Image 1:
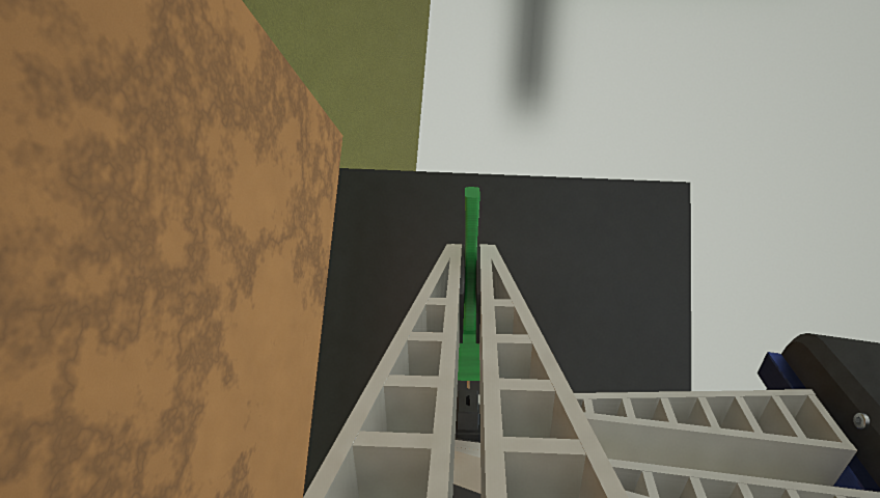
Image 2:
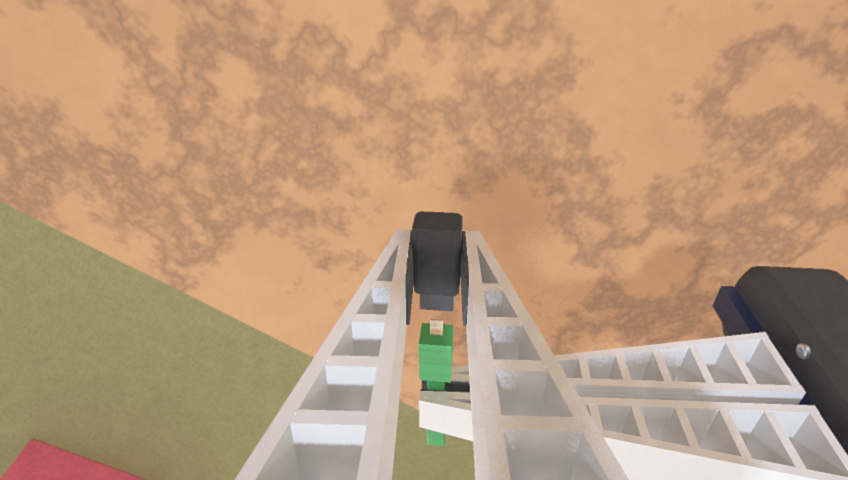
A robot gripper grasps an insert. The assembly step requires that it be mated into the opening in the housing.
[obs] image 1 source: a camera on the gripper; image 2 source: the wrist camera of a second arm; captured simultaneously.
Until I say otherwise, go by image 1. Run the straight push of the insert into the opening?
Yes. It's lined up and straight, so slide it straight in.
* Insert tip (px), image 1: (468, 384)
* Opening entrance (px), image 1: (467, 400)
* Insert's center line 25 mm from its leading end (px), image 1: (469, 314)
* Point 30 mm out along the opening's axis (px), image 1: (469, 318)
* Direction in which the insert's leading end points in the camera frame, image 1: [0.01, 0.88, 0.47]
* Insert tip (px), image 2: (436, 319)
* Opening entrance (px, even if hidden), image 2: (437, 303)
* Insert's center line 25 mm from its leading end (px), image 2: (436, 376)
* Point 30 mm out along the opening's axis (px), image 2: (436, 373)
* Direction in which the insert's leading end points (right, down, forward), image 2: [-0.01, -0.83, -0.56]
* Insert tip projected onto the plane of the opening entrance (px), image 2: (436, 303)
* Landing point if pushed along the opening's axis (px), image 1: (467, 400)
